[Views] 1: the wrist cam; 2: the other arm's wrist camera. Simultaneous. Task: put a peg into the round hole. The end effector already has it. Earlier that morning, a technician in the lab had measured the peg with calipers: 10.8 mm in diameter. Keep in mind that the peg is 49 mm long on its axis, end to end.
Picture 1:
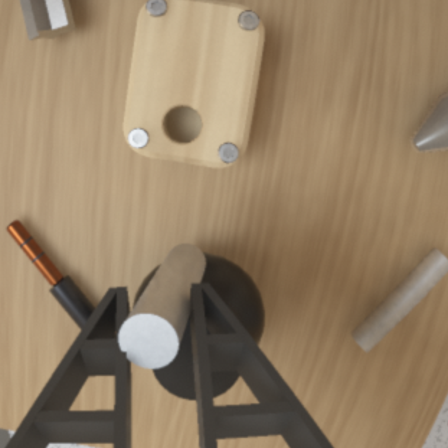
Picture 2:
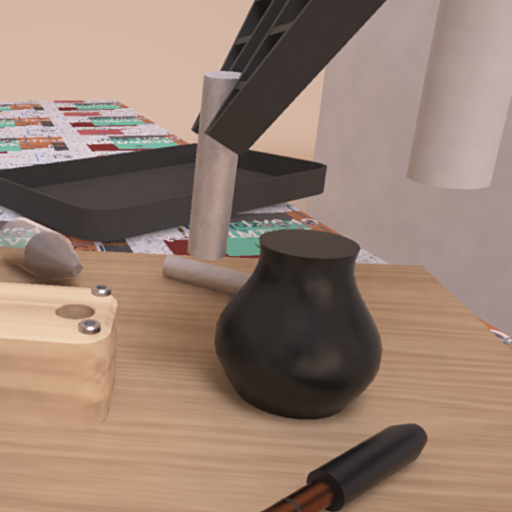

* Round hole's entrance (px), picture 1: (182, 124)
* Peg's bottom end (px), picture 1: (186, 262)
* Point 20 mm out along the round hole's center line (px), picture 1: (179, 123)
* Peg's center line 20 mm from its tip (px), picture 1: (174, 286)
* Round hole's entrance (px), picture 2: (75, 310)
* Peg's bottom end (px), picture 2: (206, 252)
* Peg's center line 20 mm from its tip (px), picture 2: (213, 185)
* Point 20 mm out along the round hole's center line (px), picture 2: (75, 245)
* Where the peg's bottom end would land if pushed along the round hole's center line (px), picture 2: (202, 309)
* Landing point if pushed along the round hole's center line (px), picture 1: (187, 246)
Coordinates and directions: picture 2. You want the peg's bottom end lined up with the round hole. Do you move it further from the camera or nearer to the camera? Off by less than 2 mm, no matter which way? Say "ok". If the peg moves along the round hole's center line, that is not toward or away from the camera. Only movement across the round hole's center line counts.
Nearer
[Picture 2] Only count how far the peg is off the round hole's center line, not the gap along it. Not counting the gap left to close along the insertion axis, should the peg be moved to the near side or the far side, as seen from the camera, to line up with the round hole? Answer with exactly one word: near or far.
near
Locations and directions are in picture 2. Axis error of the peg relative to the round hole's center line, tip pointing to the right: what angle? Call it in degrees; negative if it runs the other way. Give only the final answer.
-1
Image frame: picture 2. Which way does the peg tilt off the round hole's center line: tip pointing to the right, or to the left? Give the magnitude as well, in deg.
Left, 1 degree
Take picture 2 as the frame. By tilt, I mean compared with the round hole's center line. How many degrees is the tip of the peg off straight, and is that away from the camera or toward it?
6°, away from the camera
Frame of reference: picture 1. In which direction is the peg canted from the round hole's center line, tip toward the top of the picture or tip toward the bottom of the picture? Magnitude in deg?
0 degrees
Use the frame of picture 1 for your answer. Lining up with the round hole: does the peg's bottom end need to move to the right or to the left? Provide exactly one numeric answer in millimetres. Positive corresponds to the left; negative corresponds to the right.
2.6
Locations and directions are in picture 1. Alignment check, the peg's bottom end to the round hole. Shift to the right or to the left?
Left
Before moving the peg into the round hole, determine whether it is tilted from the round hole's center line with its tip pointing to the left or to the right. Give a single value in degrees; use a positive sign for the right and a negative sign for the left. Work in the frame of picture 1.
6
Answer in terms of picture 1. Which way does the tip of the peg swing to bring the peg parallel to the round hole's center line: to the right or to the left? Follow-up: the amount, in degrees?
Left, 6 degrees
